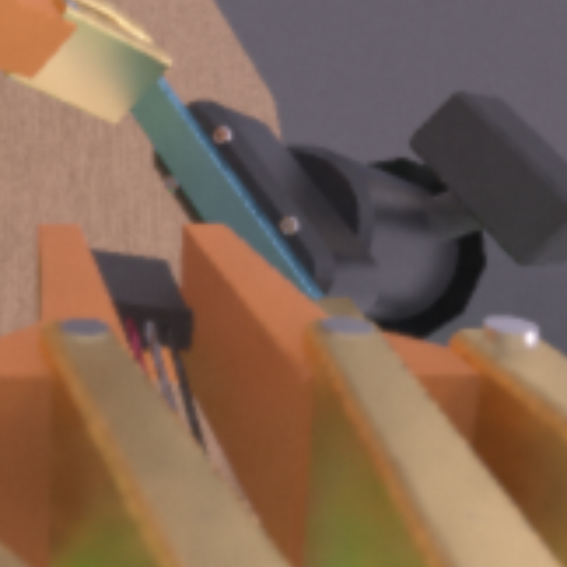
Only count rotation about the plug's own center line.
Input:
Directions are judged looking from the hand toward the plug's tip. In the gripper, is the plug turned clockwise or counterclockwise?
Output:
clockwise
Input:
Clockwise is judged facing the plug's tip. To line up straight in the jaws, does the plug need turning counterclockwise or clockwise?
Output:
clockwise
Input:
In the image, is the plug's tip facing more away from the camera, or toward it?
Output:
away
